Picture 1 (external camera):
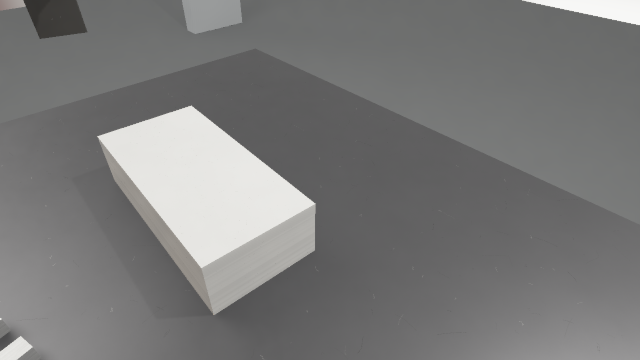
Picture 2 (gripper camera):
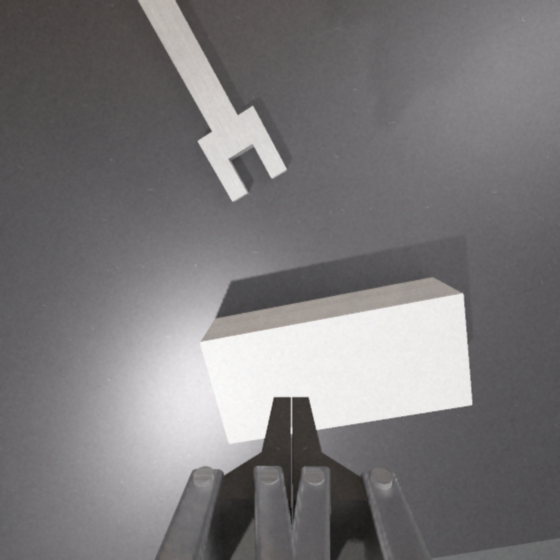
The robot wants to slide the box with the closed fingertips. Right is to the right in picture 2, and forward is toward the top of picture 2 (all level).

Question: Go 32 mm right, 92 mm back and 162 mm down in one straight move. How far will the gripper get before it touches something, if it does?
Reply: About 144 mm
